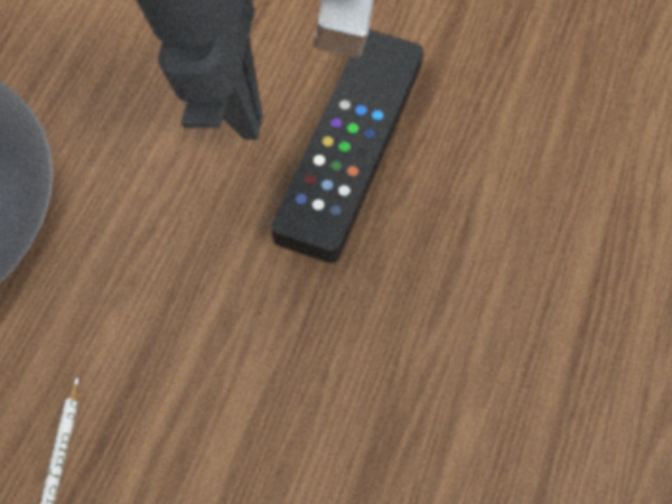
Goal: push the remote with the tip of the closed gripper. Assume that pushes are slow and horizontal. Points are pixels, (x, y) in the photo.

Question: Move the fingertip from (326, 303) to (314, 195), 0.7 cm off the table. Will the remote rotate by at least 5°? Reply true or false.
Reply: true
